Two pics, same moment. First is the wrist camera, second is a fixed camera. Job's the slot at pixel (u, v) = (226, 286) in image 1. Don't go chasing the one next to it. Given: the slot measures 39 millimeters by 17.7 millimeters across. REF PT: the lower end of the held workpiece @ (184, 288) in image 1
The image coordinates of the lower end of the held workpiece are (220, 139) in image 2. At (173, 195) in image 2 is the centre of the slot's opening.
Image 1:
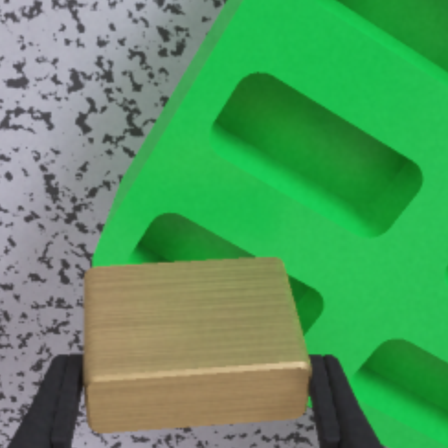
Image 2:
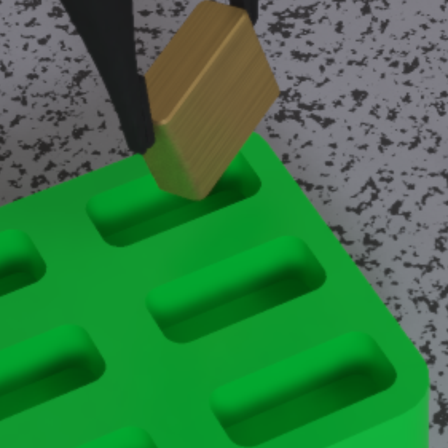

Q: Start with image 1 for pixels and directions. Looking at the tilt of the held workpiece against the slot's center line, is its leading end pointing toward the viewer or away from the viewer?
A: toward
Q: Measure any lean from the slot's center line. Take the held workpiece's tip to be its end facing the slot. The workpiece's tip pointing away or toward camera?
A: toward
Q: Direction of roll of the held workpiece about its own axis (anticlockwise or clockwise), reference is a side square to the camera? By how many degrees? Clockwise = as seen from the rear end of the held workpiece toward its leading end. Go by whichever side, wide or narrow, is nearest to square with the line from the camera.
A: 5 degrees clockwise
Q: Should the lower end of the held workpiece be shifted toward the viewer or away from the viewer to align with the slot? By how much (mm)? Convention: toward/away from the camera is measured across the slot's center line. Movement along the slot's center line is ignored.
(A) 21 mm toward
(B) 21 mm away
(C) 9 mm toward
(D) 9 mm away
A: D
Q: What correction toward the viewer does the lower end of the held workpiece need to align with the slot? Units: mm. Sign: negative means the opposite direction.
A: -9
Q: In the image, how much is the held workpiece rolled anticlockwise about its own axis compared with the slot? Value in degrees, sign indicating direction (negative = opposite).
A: 30
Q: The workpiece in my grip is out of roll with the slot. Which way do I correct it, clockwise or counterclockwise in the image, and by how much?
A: Clockwise, by 30°.
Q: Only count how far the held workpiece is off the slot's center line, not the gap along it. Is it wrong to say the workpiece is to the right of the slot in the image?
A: Yes
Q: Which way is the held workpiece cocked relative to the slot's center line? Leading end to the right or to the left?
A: left
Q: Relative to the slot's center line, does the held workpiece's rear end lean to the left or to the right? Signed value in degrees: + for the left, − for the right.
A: -10
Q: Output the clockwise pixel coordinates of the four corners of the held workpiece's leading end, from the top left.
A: (86, 267), (280, 256), (276, 307), (92, 318)
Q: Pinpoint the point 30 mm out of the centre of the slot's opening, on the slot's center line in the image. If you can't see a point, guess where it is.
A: (218, 376)
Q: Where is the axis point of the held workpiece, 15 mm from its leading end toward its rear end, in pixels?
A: (192, 349)
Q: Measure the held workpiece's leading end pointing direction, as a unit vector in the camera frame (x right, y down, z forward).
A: [-0.11, -0.65, 0.75]
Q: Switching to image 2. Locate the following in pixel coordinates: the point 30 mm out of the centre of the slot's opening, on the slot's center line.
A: (163, 100)
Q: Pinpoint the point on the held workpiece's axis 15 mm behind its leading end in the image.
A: (199, 94)
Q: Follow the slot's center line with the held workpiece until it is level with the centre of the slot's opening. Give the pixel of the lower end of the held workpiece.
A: (224, 192)
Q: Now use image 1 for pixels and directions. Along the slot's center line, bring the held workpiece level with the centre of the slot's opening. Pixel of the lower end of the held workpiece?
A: (192, 242)
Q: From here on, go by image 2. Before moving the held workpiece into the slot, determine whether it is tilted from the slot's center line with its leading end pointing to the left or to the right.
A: right
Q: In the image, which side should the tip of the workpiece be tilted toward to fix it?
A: Left
